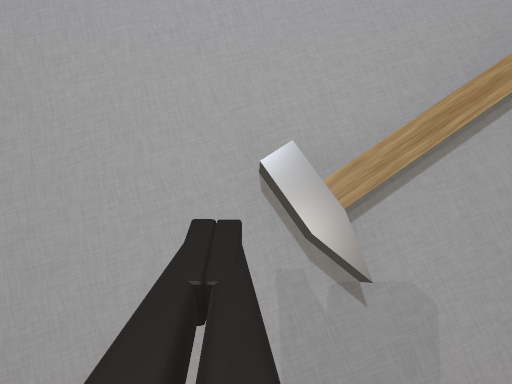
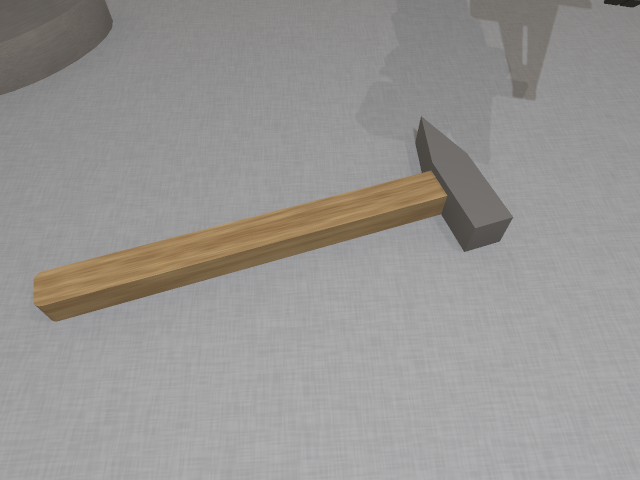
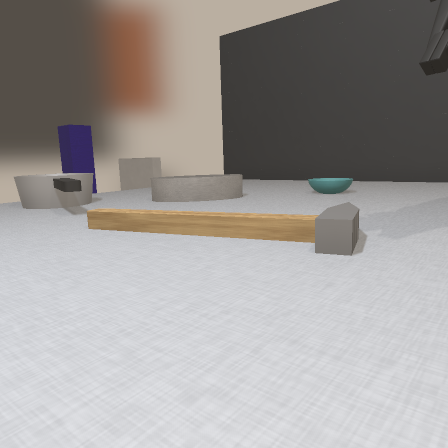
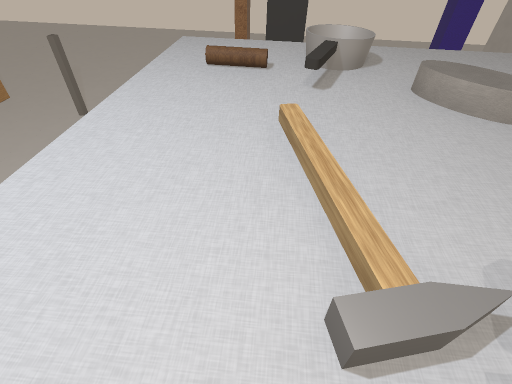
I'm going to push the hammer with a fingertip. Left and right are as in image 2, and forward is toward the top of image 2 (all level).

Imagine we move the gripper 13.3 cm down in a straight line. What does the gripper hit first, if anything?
The table
